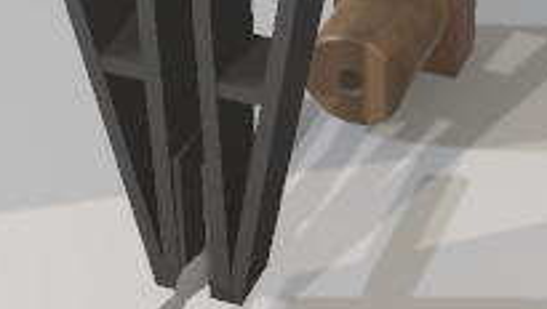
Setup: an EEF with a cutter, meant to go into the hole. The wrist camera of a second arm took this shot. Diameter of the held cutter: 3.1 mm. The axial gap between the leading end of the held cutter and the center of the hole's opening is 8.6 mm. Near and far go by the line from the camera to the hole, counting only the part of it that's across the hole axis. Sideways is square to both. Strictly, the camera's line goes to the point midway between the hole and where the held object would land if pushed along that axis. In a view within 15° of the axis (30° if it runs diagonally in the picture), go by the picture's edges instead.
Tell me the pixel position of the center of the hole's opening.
(350,82)
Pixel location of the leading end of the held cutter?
(308,106)
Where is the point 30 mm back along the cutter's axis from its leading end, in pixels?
(209,256)
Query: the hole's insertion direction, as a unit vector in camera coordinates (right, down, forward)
[0.26, -0.58, 0.77]
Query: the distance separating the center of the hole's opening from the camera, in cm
25.2 cm
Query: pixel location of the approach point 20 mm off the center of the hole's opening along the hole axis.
(291,174)
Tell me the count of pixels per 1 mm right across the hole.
7.9
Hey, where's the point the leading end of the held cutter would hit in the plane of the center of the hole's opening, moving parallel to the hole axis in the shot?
(333,68)
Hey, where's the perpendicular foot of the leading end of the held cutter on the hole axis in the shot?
(326,120)
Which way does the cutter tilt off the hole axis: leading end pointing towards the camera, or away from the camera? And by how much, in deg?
0 deg
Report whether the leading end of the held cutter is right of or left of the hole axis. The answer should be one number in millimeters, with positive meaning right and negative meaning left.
-2.7
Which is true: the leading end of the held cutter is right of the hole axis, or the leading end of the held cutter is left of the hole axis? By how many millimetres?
left, 2.7 mm
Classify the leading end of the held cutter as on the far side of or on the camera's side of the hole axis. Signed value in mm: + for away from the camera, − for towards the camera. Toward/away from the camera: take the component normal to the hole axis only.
-0.3
